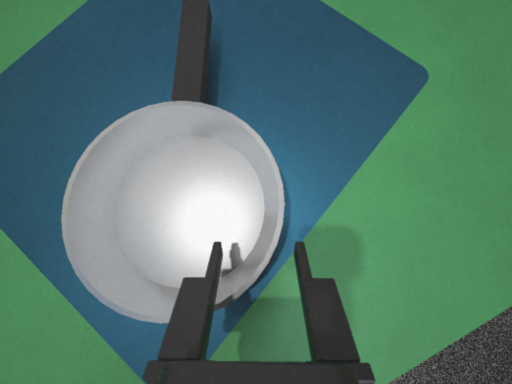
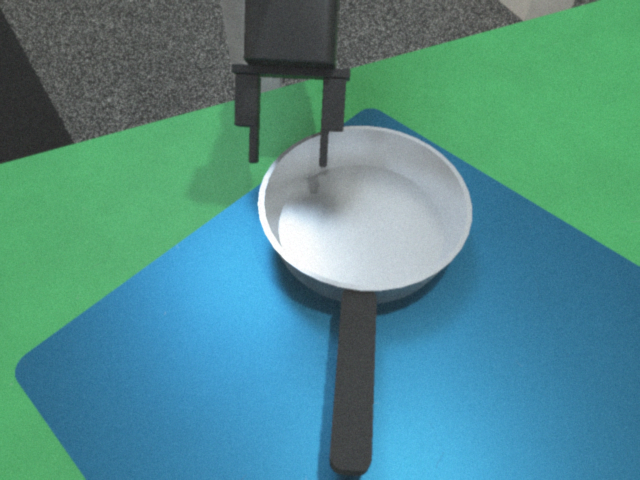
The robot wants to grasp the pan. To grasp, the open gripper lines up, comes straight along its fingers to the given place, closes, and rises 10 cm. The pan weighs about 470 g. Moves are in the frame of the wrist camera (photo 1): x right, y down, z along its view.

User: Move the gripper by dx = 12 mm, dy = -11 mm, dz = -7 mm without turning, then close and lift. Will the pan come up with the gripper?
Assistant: No.

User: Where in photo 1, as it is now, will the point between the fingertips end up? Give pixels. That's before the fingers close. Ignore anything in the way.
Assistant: (277, 232)

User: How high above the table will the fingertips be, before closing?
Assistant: 43 mm
